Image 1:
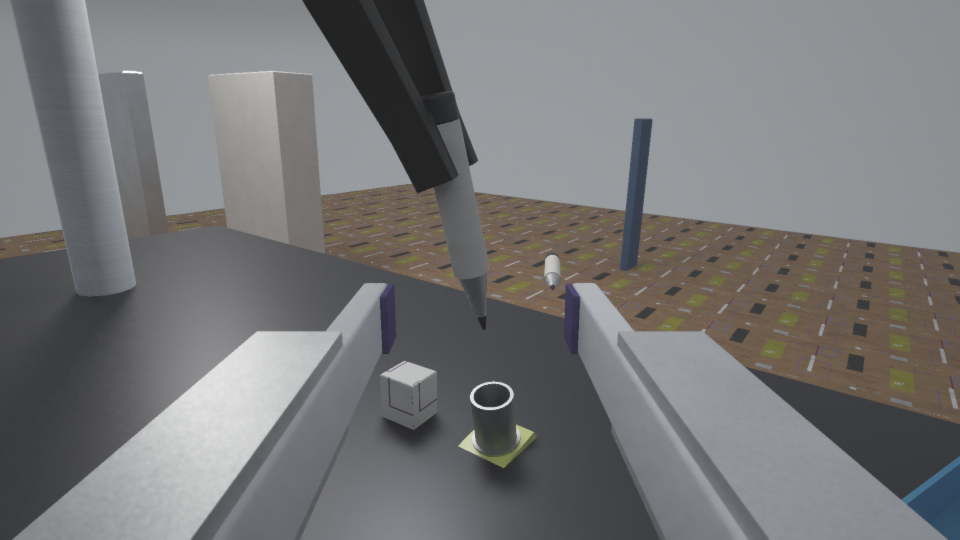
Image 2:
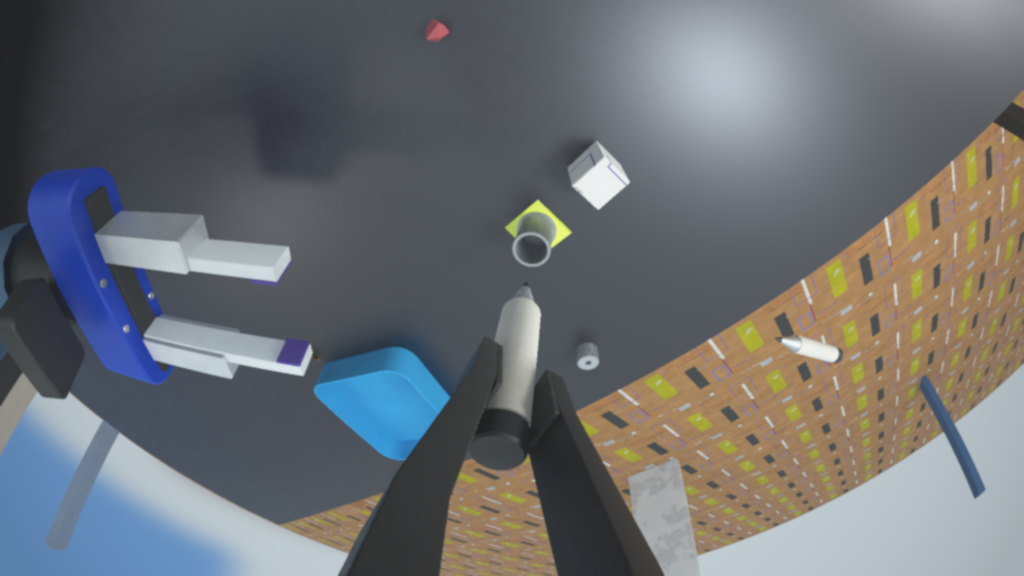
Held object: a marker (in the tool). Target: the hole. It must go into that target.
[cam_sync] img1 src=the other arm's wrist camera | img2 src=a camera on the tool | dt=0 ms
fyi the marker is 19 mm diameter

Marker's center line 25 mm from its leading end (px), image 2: (522,304)
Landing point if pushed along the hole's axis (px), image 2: (534,250)
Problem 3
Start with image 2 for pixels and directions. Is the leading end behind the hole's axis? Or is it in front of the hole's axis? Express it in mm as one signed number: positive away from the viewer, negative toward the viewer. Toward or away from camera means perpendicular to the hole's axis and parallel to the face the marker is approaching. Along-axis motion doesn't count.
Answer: 0
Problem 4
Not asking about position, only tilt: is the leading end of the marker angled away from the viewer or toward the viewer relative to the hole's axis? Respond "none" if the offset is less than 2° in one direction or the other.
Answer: Away
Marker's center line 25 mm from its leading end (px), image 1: (475,288)
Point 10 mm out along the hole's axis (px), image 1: (490,381)
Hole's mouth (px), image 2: (531,249)
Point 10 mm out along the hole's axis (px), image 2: (529,256)
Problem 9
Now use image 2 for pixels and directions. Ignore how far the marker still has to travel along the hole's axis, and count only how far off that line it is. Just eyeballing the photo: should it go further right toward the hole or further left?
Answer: It should go further left.
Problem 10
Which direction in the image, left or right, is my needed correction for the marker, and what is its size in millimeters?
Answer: Left, 2 mm
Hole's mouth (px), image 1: (491,395)
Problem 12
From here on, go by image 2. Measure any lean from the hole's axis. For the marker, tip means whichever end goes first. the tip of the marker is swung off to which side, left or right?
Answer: left
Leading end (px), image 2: (526,283)
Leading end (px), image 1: (484,328)
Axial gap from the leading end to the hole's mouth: 44 mm
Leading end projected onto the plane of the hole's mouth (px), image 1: (490,393)
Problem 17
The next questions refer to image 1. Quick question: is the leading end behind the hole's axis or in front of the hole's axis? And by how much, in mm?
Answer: Behind, 2 mm
